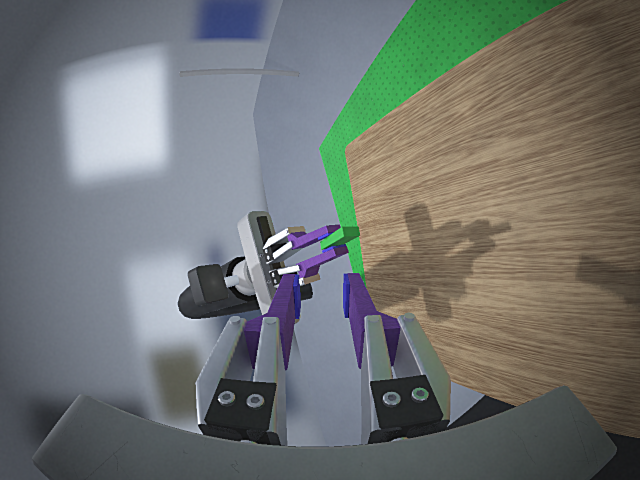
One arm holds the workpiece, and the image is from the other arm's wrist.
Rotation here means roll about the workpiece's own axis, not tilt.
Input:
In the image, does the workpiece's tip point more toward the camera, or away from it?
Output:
toward
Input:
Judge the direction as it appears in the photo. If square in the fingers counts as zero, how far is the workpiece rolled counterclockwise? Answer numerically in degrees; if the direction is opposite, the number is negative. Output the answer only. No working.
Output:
-10.2
